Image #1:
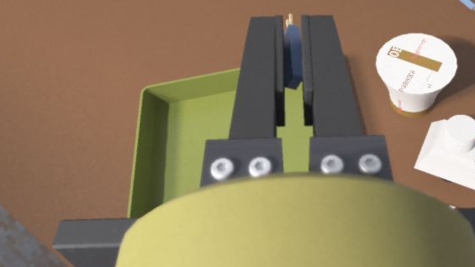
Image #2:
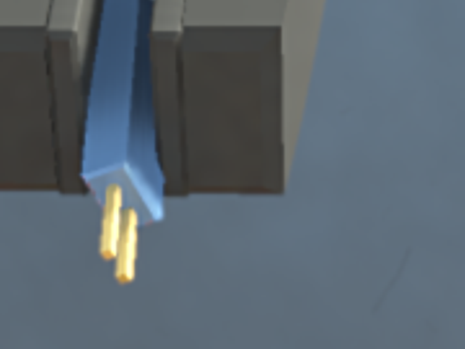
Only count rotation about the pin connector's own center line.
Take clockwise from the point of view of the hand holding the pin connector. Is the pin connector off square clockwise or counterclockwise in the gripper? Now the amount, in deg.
22° clockwise
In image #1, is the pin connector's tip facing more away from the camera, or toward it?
away
